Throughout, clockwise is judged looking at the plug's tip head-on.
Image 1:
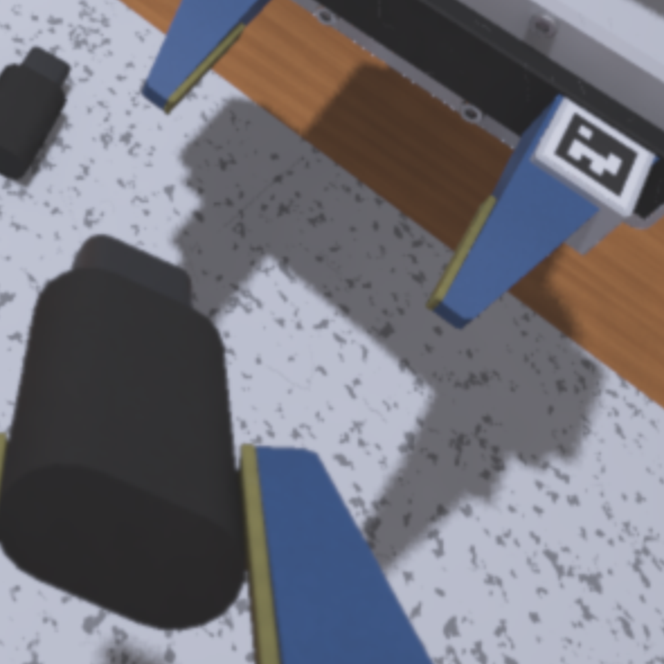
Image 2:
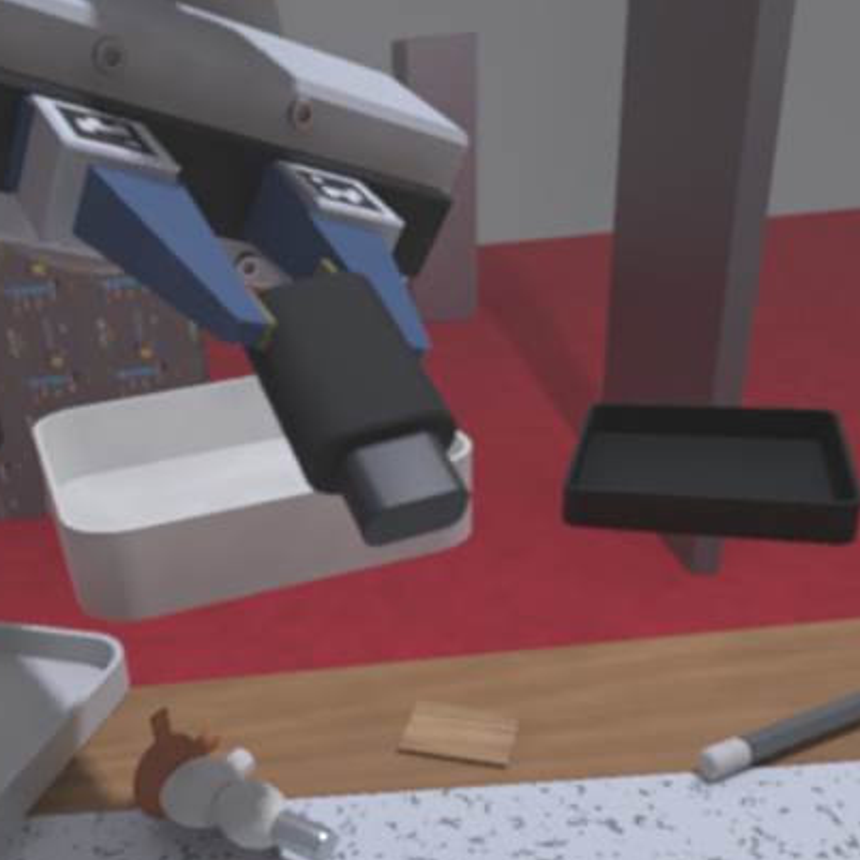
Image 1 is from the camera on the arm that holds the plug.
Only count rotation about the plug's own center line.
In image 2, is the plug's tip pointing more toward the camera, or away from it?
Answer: toward
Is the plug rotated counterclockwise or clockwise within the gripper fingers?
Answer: counterclockwise
